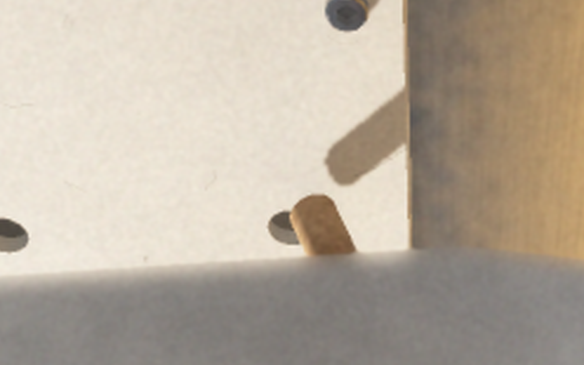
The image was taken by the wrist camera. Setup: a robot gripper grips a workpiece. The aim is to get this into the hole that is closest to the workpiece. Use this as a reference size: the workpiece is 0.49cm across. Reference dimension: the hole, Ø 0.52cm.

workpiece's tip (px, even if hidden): (311, 210)

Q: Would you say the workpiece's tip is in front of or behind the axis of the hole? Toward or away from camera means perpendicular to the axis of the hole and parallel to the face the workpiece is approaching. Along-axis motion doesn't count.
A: in front

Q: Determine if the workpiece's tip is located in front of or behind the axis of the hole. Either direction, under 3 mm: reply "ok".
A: in front
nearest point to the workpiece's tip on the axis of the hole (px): (291, 242)
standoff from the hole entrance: 2.2 mm

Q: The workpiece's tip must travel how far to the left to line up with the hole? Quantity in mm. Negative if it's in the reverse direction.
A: 2.0

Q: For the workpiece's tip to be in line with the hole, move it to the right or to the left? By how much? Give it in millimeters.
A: left, 2.0 mm
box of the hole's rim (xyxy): [267, 210, 316, 245]
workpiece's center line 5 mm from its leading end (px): (326, 242)
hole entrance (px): (292, 227)
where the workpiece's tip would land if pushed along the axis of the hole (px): (311, 195)

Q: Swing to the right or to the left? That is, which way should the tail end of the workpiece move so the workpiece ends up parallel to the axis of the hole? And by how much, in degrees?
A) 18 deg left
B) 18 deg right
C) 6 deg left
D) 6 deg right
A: A

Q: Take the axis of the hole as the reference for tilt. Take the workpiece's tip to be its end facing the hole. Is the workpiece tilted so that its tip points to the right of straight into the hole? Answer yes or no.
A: no
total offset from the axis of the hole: 5.3 mm
